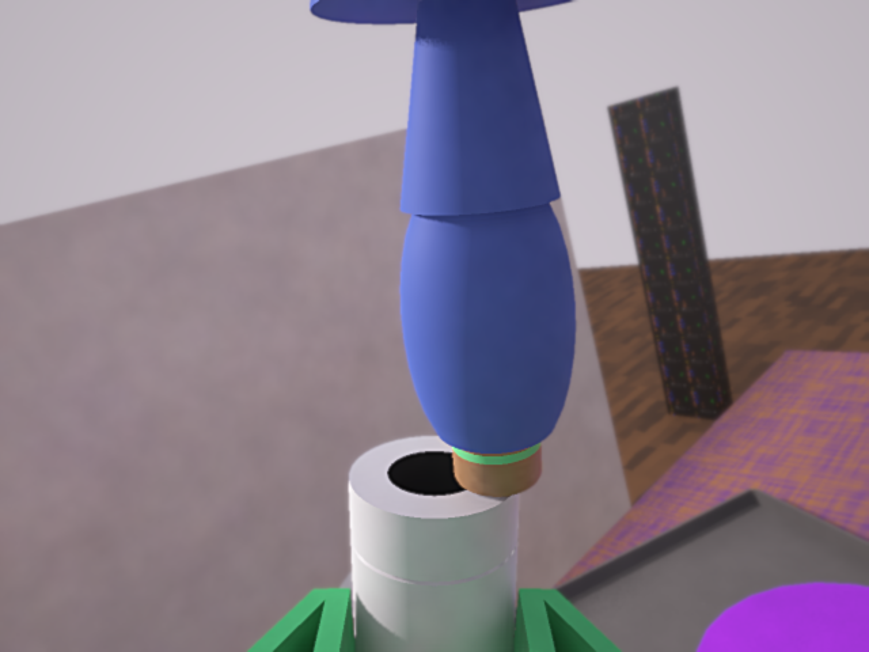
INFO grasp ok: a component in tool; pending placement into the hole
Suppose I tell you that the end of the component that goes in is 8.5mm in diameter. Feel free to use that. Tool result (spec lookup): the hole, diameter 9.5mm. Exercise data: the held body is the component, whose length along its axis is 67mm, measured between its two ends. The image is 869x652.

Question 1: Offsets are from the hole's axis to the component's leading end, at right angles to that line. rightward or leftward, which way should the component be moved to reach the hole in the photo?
leftward

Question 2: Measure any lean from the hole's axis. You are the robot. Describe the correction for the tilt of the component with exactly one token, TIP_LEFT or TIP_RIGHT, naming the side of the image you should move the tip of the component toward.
TIP_LEFT

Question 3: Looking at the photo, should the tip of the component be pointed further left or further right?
It should be pointed further left.

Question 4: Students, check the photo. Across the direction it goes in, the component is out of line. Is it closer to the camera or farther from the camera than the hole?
Closer

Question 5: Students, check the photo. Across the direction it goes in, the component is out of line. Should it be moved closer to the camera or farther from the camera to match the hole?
Farther

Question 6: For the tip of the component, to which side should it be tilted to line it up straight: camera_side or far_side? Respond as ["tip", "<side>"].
["tip", "camera_side"]
